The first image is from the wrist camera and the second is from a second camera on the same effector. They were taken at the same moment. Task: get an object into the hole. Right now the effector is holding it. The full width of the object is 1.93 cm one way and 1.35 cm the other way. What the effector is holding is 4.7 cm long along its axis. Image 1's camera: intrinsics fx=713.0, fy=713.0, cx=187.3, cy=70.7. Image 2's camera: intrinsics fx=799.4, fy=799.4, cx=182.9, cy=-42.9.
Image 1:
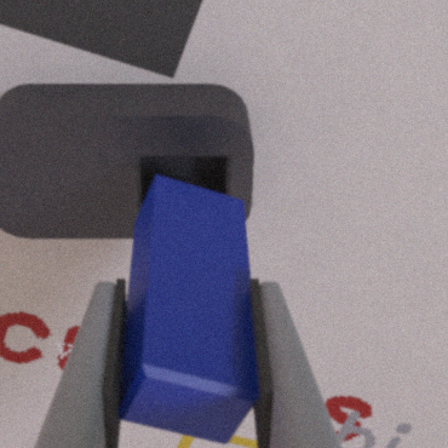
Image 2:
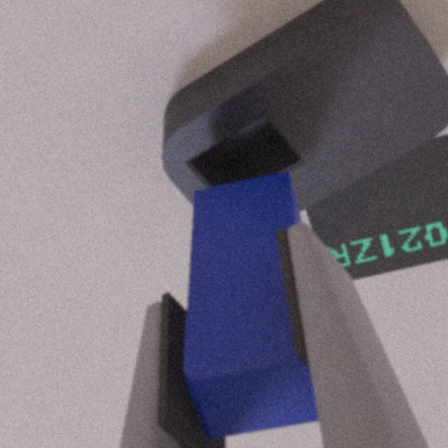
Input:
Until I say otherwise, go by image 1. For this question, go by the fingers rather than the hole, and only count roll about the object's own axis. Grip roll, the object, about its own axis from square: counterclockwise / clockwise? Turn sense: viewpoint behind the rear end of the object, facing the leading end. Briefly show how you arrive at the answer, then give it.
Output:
Across its leading end, its midline runs from x=150, y=196 to x=226, y=218
Square in the fingers, that would run from x=148, y=207 to x=229, y=207
So it's rolled about 20° clockwise
So: clockwise
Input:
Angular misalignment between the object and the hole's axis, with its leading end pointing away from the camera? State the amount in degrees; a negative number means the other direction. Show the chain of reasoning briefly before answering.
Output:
Leading end at x=188, y=207
30 mm back along its center line: x=187, y=322
If it were straight, that would be at x=189, y=311
The difference has a component of 11.1 px away from the camera
At about 4.38 px/mm, that's 11.1 / 4.38 = 2.5 mm
Its rear end leans asin(2.5 / 30) = 5° that way, so its leading end points toward the camera
So: -5
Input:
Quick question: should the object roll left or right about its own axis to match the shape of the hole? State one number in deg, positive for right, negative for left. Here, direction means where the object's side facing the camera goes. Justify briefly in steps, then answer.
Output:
Across its leading end, its midline runs from x=150, y=196 to x=226, y=218
Matched to the hole, that would run from x=148, y=207 to x=229, y=207
So it's rolled about 20° right
So: -20
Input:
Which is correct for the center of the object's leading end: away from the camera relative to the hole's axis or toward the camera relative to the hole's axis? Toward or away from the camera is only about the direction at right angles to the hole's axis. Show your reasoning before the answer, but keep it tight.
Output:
Image 1: leading end at x=188, y=207, hole at x=183, y=184
Image 2: leading end at x=249, y=206, hole at x=245, y=162
Let g be the gap along the axis, d the offset away from image 1's camera, and s the offset to the right in image 1
s ≈ 1.2 mm
In image 1 it looks 4.7 mm out along the axis: 0.56 g + 0.83 d - 0.01 s = 4.7
In image 2 it looks 8.5 mm out along the axis: 0.6 g - 0.7 d + 0.39 s = 8.5
Solving: g = 11.2 mm, d = -1.9 mm
So: toward
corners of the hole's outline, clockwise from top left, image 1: x=139, y=158, x=227, y=158, x=226, y=209, x=141, y=209
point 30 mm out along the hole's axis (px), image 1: x=182, y=275
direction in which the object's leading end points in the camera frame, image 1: [0.01, -0.50, 0.87]
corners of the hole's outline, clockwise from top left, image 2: x=189, y=163, x=265, y=118, x=300, y=162, x=225, y=205
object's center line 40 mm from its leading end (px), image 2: x=256, y=362
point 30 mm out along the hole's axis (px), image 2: x=256, y=265
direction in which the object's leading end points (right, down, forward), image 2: [0.05, -0.31, 0.95]
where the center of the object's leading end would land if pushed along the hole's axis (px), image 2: x=245, y=171
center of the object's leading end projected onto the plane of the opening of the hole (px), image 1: x=188, y=177
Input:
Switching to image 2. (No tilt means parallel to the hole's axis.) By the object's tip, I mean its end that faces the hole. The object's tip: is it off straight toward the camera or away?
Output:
Away, by 4°.
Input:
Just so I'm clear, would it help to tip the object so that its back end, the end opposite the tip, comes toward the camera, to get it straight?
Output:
No
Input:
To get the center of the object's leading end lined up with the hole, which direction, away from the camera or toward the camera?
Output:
toward
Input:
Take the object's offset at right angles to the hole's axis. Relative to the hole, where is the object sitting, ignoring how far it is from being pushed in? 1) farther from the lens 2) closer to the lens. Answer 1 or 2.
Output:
1
